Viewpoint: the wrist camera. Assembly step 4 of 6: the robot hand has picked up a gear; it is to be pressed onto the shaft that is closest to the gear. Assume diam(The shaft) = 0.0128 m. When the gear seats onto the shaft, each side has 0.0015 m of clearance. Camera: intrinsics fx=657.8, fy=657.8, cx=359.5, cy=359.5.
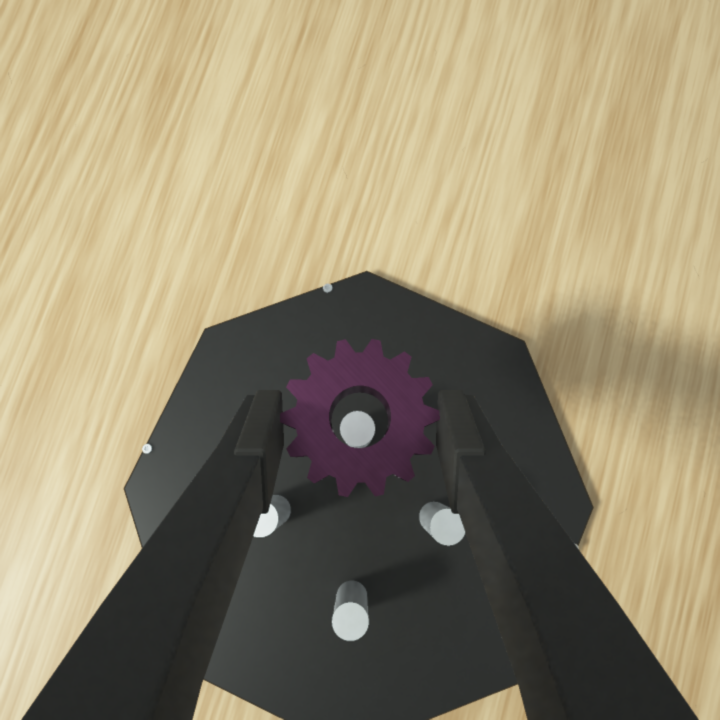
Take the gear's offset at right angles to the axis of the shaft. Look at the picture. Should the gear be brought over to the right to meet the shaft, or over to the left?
left

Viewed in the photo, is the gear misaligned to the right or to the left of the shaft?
Right

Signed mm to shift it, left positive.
0.9 mm

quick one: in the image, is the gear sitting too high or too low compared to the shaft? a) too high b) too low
b
